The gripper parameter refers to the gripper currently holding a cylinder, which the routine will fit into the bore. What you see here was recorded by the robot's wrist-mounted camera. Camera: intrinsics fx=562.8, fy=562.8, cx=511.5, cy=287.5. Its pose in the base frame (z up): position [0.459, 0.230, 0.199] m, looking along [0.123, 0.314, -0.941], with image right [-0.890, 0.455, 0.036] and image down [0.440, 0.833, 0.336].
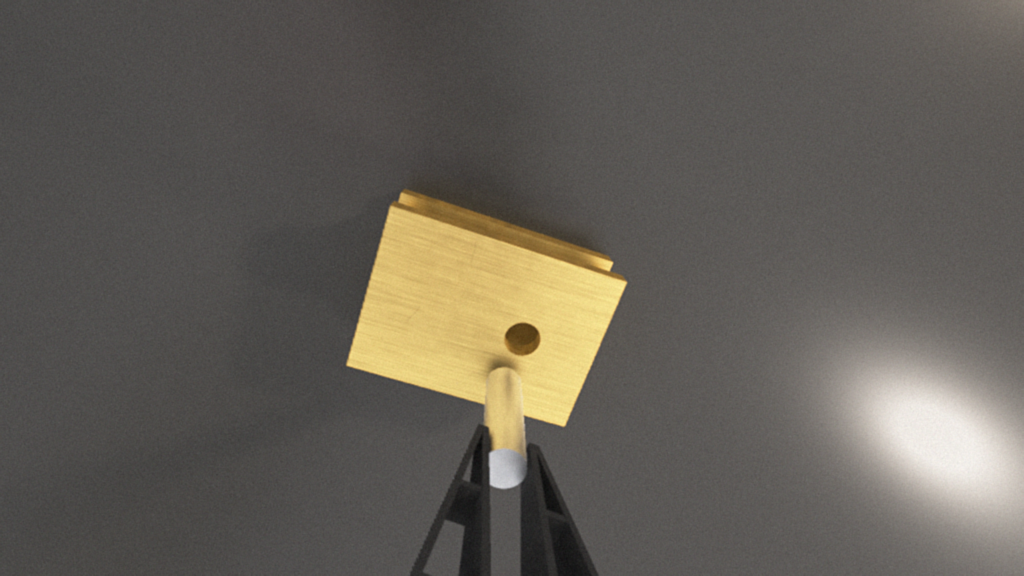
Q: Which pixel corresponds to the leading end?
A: (503, 383)
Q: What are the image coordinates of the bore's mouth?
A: (522, 339)
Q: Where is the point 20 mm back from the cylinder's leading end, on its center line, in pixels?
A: (503, 414)
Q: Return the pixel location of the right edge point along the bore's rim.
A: (540, 337)
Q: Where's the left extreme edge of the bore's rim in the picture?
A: (504, 340)
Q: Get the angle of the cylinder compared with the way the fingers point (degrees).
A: 0.0
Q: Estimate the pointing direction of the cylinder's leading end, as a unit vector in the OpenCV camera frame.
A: [-0.02, -0.30, 0.95]
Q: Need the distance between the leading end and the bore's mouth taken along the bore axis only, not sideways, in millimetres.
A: 4.1
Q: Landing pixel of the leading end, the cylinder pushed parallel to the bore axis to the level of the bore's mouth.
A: (503, 377)
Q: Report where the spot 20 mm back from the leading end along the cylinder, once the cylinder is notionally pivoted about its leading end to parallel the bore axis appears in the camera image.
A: (505, 416)
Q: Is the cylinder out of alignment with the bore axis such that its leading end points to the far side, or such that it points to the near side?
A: far side
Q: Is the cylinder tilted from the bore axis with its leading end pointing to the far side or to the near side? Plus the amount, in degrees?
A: 2.3 deg to the far side
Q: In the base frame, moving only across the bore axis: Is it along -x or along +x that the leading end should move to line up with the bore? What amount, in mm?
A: 12.1 mm -x
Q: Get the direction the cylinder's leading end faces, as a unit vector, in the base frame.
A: [0.00, 0.04, -1.00]
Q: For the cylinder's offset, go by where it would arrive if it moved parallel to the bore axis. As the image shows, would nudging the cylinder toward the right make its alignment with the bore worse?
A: No
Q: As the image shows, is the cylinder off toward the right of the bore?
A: No
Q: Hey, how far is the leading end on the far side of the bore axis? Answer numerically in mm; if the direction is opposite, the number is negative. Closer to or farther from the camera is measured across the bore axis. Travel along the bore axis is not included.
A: 13.6
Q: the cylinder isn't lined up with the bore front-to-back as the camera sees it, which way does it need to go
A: forward, toward the camera
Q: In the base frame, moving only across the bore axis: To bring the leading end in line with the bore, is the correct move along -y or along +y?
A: -y
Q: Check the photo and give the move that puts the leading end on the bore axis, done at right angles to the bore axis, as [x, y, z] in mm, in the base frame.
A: [-12.1, -9.7, 0.0]
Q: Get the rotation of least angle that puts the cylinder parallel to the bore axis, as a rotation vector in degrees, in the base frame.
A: [-2, 0, 0]
